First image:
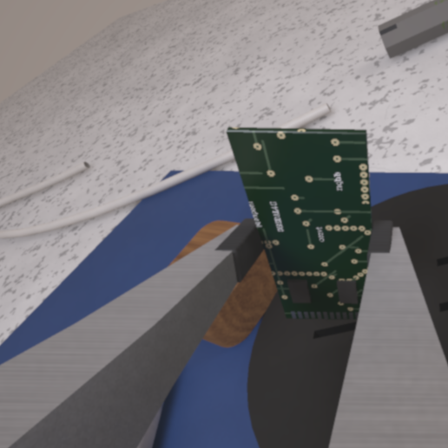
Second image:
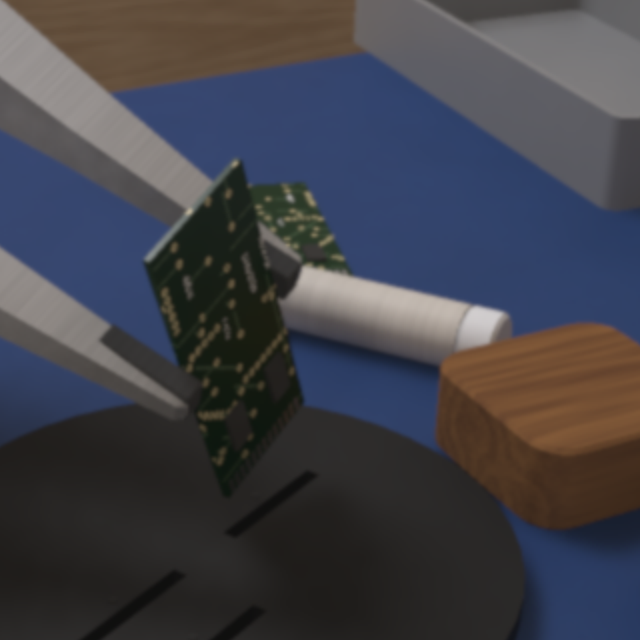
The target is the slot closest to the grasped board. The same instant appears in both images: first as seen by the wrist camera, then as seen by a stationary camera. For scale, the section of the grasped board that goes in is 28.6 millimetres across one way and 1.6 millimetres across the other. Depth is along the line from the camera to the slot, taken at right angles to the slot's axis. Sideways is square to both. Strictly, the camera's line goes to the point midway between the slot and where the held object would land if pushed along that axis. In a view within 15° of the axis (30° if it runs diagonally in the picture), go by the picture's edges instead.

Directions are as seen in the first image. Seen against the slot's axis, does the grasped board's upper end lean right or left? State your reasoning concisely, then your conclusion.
Tip at [332, 317]
50 mm back along its center line: [308, 194]
If it were straight, that would be at [232, 207]
The difference has a component of 64.7 px right
At about 4.27 px/mm, that's 64.7 / 4.27 = 15.2 mm
Its upper end leans asin(15.2 / 50) = 18° that way, so its tip points left
=> Right
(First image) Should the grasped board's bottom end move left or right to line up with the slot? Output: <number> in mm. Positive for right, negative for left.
3.0
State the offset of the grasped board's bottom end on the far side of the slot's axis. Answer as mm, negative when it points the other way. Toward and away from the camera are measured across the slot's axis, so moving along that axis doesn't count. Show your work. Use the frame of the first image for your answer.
The first image: tip at [332, 317], slot at [352, 326]
The second image: tip at [264, 448], slot at [272, 503]
Let g be the gap along the axis, d the offset away from the first image's camera, and s the offset to the right in the first image
s ≈ -3.0 mm
In the first image it looks 6.5 mm out along the axis: 0.68 g + 0.74 d + 0.01 s = 6.5
In the second image it looks -1.9 mm across the axis (right is positive): 1.0 d + 0.06 s = -1.9
Solving: g = 11.5 mm, d = -1.7 mm
=> -1.7
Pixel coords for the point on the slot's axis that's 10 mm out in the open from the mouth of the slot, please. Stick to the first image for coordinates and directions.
[338, 310]
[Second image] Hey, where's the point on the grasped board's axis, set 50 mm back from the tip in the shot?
[213, 276]
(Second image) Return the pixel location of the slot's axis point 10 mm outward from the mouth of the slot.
[273, 462]
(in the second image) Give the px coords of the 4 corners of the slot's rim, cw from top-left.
[222, 532], [307, 469], [319, 474], [235, 538]
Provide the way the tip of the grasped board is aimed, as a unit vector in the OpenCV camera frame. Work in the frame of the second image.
[0.18, 0.62, 0.76]
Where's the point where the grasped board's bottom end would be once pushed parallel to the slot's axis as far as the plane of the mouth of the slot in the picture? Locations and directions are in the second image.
[263, 495]
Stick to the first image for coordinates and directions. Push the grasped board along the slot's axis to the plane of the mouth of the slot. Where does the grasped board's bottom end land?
[348, 335]
